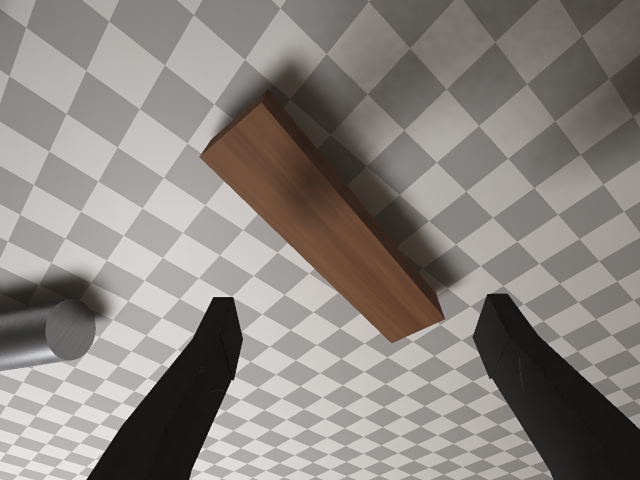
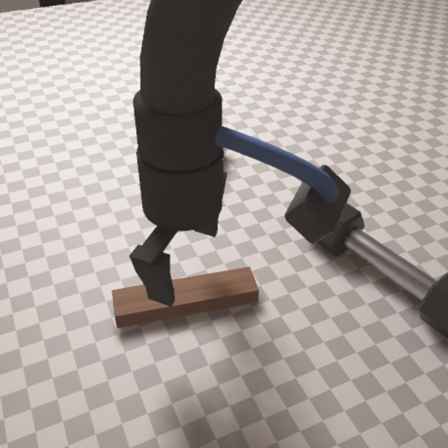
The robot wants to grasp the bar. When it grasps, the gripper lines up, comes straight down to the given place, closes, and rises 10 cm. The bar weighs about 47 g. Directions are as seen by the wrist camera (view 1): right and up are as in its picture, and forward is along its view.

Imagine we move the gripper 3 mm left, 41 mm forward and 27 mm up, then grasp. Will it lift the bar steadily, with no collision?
Yes.
